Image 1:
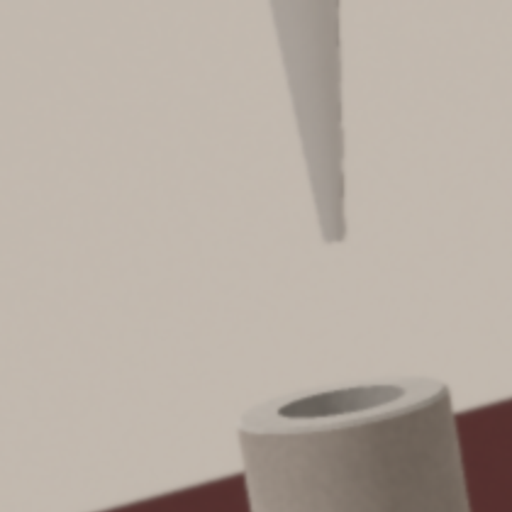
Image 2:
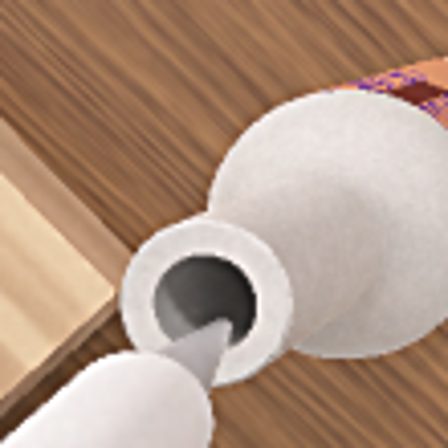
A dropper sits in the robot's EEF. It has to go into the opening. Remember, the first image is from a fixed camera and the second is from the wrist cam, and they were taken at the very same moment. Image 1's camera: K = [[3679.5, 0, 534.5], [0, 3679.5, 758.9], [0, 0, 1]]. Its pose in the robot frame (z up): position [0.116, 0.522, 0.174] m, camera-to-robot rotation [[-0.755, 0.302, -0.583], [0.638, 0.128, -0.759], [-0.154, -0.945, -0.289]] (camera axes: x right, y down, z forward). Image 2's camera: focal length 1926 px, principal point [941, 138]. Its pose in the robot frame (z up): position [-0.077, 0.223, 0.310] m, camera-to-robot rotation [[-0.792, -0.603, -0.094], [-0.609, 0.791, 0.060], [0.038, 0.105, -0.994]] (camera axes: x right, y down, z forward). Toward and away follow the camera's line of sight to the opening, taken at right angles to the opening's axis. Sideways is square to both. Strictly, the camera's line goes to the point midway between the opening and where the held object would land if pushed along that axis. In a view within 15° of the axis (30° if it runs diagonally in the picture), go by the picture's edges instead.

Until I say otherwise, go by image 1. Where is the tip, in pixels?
[334, 241]

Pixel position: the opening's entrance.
[341, 401]

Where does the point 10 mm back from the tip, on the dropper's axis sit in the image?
[318, 112]

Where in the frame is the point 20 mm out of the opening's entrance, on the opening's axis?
[297, 145]

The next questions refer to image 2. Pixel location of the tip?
[222, 327]

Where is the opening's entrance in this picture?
[205, 304]

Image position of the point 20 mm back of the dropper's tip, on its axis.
[177, 377]

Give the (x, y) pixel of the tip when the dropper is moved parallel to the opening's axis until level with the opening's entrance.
[261, 304]

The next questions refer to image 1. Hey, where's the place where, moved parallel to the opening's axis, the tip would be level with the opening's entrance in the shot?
[359, 385]

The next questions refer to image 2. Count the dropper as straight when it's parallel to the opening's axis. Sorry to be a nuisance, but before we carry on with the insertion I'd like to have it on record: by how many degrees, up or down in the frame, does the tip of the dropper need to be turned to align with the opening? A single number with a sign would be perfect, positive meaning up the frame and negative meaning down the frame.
-4°

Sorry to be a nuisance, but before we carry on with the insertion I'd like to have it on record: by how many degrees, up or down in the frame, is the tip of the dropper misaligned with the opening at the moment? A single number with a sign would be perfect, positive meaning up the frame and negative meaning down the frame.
+4°

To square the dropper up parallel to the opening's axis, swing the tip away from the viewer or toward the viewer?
Toward

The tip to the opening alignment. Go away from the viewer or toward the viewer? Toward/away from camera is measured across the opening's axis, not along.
Away

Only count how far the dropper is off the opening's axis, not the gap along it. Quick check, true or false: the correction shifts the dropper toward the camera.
False

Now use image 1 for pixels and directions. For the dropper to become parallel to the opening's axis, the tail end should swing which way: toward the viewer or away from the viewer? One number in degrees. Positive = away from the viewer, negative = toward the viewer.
-8

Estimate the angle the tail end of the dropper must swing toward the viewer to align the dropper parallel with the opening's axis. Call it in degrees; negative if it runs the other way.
8
